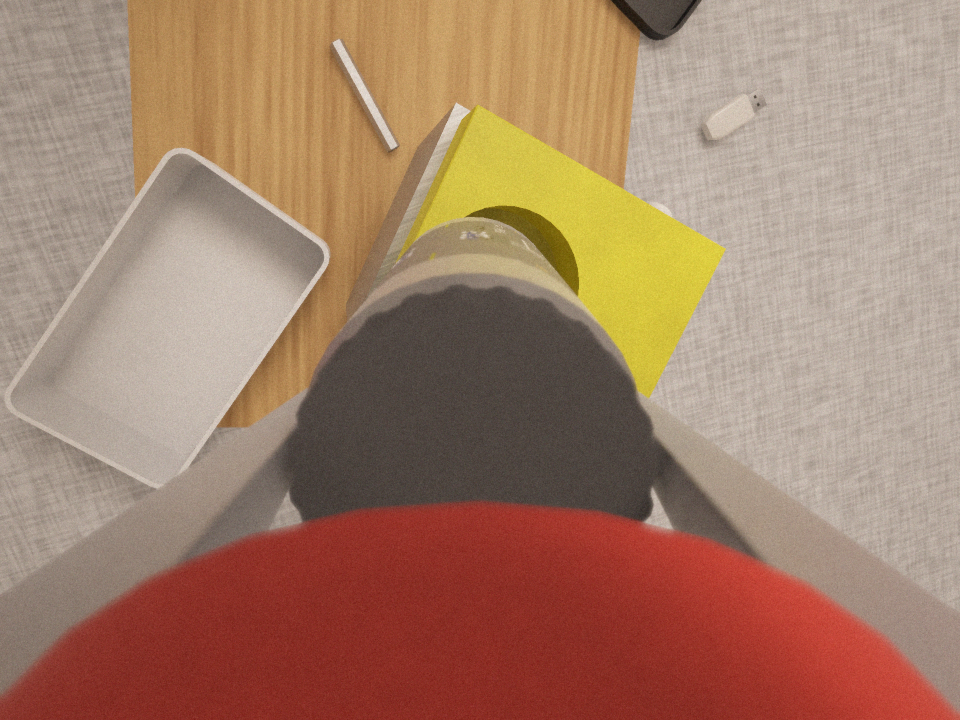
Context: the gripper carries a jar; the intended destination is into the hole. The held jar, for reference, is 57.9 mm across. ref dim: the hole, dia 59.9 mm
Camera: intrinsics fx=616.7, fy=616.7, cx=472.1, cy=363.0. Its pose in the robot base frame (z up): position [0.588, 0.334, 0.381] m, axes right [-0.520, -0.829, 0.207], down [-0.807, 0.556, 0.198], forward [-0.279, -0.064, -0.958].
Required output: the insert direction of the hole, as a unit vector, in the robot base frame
[0.00, 0.00, -1.00]
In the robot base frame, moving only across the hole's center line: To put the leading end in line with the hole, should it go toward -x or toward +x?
-x
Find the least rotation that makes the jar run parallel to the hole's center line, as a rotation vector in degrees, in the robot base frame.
[13, -1, 0]
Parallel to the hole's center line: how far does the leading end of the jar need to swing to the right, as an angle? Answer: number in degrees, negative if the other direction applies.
-12
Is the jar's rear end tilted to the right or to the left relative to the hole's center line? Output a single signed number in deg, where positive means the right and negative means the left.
-12
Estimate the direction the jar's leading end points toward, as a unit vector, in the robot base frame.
[-0.03, -0.23, -0.97]
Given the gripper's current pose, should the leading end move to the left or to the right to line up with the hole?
right
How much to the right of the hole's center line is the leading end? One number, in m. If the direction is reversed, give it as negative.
-0.0139
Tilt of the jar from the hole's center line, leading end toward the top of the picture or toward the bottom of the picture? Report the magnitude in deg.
6 degrees up
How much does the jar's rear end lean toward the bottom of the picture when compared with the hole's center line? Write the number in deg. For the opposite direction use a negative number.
+6
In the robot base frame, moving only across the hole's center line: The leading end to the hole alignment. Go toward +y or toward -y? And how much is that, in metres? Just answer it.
0.0135 m -y
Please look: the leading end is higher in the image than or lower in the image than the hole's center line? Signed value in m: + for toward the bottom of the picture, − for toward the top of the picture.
+0.0032
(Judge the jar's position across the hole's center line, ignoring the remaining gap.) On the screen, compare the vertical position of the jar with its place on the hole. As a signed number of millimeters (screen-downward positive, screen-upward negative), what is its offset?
+3.2 mm
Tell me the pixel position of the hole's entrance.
(504,287)
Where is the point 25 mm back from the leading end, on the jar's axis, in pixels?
(472,314)
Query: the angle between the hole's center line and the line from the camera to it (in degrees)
16
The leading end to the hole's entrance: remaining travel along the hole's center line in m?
0.0084 m
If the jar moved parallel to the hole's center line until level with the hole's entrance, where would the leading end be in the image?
(467,296)
